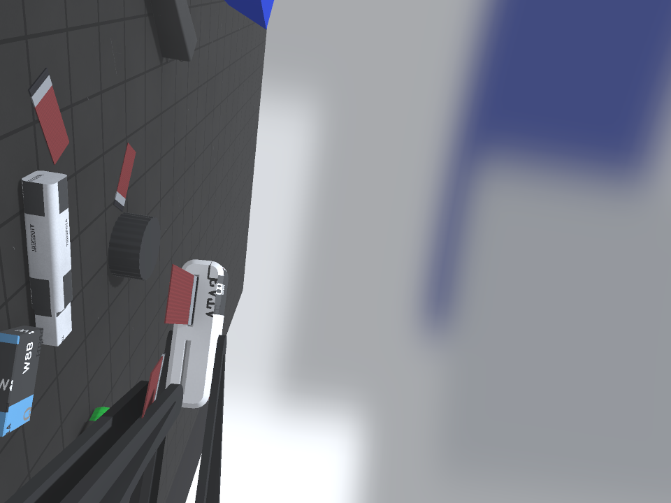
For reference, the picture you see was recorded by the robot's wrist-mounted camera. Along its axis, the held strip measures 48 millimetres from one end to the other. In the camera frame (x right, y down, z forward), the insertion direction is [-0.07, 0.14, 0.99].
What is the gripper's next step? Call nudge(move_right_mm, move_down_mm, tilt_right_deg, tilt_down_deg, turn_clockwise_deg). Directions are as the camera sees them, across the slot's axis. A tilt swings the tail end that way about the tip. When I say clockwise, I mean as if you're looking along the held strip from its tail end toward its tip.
nudge(3.6, -3.0, -9, -4, -4)
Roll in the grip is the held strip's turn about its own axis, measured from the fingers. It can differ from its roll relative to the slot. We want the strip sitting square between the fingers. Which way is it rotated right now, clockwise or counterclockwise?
Right now it's rotated clockwise, by 4.5°.
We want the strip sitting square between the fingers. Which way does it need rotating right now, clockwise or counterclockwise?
It needs rotating counterclockwise, by 4.5°.
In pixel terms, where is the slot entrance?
[184, 367]
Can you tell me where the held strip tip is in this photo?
[158, 380]
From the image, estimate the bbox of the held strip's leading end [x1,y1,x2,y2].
[152, 353, 165, 408]
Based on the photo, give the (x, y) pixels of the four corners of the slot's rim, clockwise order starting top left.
[185, 340], [190, 340], [183, 393], [178, 393]
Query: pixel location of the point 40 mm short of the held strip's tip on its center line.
[147, 403]
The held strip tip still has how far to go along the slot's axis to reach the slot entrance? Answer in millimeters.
Can't tell exactly from nearly end-on: roughly 22 to 47 mm. A look from the side would help.
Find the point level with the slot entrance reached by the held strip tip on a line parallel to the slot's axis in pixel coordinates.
[175, 374]
